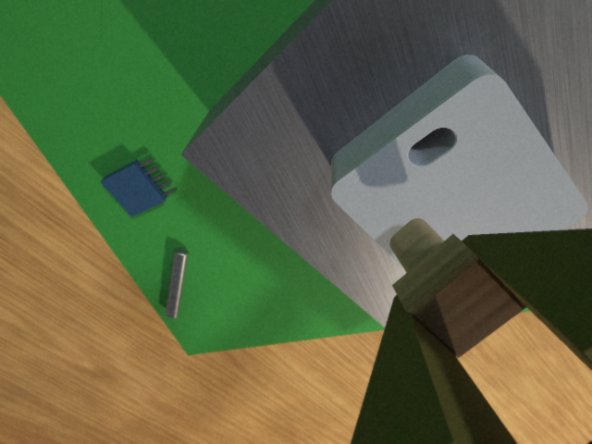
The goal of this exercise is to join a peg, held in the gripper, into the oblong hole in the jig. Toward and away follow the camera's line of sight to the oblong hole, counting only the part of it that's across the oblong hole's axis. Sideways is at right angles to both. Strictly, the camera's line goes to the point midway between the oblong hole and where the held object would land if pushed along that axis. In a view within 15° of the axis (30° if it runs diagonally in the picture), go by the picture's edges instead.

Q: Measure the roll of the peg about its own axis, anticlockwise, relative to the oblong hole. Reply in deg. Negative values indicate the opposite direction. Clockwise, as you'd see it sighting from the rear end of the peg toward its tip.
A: 2

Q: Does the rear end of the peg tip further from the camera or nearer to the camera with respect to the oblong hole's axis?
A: nearer

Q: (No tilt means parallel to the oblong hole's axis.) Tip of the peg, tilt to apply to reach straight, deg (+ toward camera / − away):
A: 11°

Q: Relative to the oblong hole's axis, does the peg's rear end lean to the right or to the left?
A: right

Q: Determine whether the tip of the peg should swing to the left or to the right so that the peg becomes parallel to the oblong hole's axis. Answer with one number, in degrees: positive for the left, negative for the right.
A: -12

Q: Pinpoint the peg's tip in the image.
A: (408, 236)

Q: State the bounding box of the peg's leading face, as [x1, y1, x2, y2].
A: [389, 218, 428, 253]

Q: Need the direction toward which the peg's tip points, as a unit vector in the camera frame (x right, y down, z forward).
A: [-0.03, -0.36, 0.93]

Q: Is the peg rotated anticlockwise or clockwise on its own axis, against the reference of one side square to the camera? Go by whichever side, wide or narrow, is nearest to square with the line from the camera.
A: anticlockwise

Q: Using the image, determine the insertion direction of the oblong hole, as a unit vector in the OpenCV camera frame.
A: [0.09, -0.58, 0.81]

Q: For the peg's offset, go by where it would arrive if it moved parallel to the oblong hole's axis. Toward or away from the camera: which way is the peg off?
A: Away from the camera

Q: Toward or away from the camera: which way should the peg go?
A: Toward the camera

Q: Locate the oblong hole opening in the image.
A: (431, 147)

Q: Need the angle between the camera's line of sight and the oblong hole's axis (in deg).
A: 29°

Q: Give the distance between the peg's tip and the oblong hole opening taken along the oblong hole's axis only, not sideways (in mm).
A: 9.4 mm

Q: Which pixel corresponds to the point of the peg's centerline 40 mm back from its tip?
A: (460, 302)

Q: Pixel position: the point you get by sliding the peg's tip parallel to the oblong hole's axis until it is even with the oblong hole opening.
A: (404, 219)
